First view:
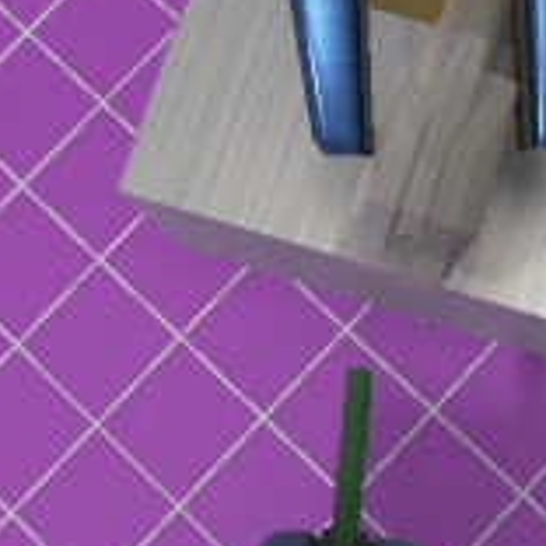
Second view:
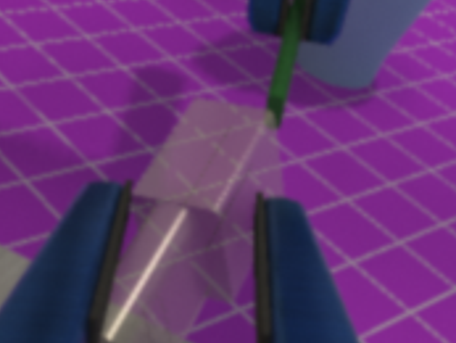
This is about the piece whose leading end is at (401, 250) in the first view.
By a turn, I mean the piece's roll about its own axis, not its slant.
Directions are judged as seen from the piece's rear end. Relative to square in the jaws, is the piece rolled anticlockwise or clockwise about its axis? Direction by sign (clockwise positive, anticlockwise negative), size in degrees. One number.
-12.9

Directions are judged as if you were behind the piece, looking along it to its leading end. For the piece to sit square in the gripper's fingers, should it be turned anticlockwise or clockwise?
clockwise

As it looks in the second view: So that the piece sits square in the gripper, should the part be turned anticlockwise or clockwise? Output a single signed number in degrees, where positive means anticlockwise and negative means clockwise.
-12.9

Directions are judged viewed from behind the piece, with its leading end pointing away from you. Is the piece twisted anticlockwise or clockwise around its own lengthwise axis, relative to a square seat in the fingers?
anticlockwise

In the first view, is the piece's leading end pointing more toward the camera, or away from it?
toward
